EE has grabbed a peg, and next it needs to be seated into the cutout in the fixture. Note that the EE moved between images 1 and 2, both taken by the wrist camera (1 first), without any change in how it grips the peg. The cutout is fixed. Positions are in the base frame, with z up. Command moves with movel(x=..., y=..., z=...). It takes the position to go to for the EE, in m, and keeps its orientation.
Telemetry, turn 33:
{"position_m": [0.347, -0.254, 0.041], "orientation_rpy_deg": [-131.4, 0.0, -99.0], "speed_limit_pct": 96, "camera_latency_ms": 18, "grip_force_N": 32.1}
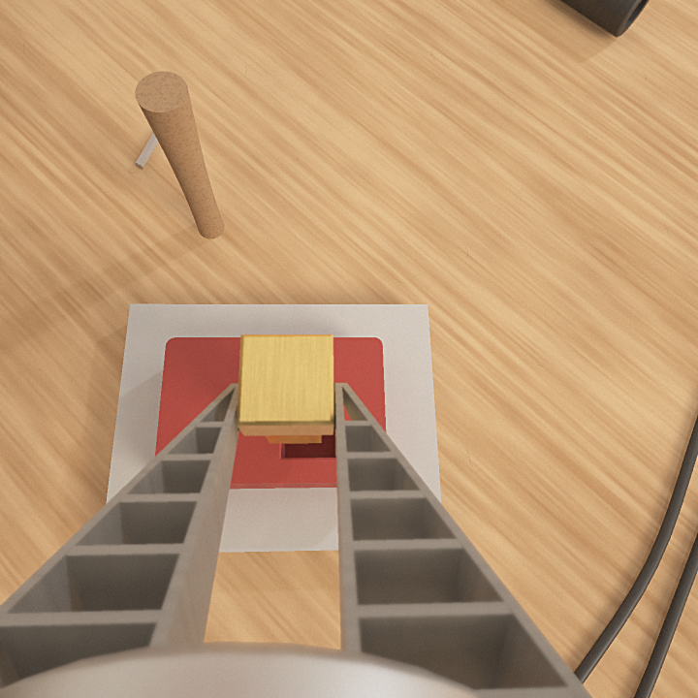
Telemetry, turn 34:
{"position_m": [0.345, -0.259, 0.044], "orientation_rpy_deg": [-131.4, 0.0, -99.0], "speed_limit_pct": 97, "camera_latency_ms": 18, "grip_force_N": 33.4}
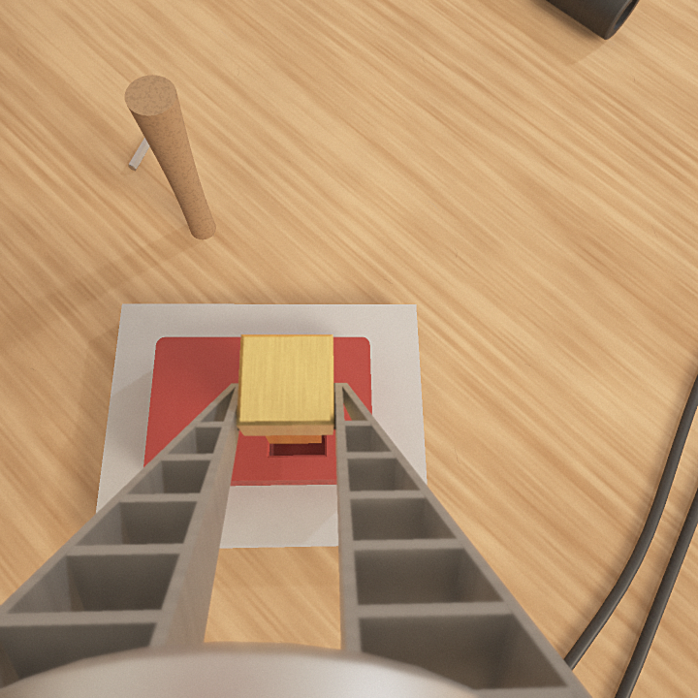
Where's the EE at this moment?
[0.345, -0.259, 0.044]
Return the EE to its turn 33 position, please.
movel(x=0.347, y=-0.254, z=0.041)
